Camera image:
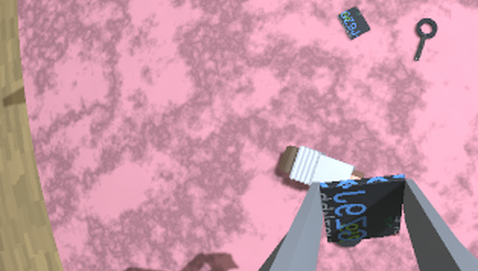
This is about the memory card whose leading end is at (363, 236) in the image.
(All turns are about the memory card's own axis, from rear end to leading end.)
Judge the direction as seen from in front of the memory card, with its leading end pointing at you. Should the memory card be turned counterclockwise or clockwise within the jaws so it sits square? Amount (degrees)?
5 degrees counterclockwise
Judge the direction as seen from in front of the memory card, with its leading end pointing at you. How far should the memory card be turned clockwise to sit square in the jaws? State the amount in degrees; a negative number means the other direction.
-5
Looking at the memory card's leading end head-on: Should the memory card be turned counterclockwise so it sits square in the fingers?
Yes
